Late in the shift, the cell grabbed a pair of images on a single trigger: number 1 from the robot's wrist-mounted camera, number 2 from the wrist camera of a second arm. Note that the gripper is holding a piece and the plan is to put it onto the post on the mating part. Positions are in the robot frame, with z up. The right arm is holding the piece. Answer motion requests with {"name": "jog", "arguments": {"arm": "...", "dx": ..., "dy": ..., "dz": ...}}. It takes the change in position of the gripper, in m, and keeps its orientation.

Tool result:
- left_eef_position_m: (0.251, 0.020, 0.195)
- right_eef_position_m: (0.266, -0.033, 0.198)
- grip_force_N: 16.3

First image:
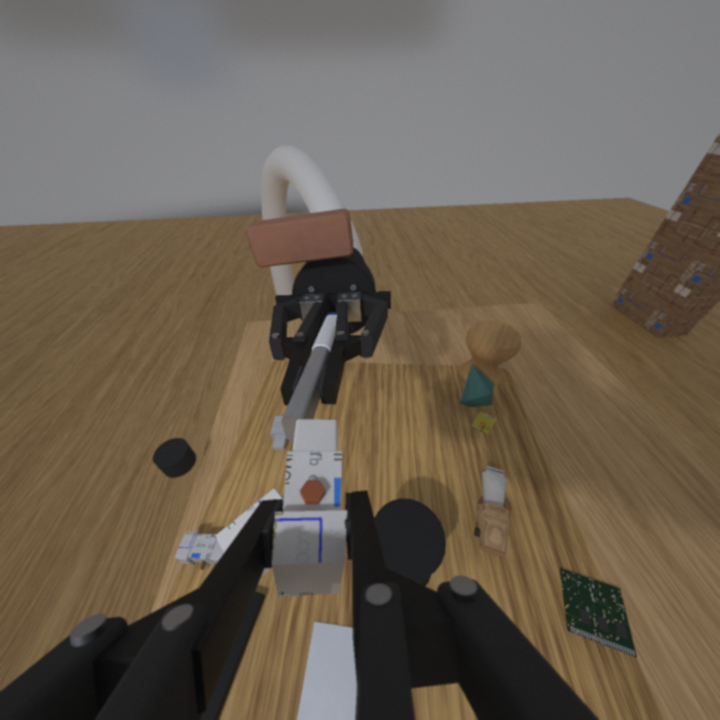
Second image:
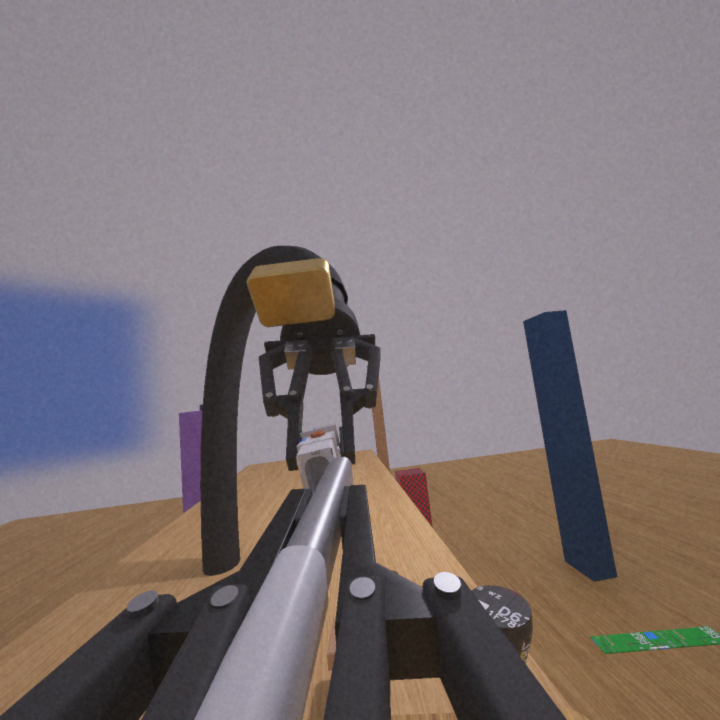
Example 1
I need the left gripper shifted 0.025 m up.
{"name": "jog", "arguments": {"arm": "left", "dx": 0.000, "dy": 0.000, "dz": 0.025}}
